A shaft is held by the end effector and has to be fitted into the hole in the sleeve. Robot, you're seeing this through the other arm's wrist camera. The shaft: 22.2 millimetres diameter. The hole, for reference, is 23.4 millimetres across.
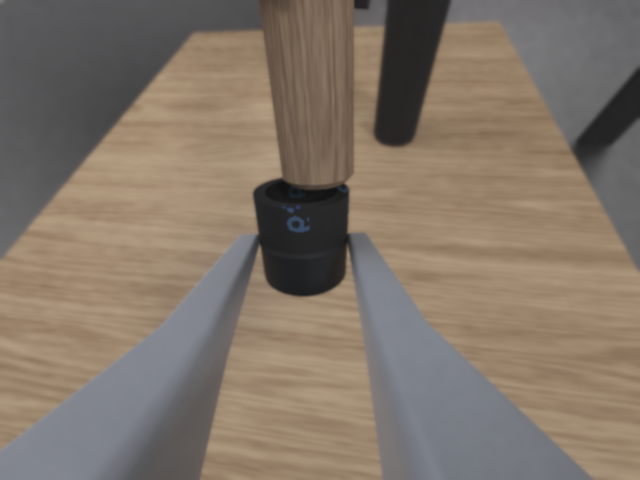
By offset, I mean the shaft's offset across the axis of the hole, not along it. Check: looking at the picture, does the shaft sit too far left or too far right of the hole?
Too far right

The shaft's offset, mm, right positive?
5.4 mm

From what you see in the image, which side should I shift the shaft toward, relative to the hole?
The left

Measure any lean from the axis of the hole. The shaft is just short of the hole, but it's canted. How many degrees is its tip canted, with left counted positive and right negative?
-2.7°
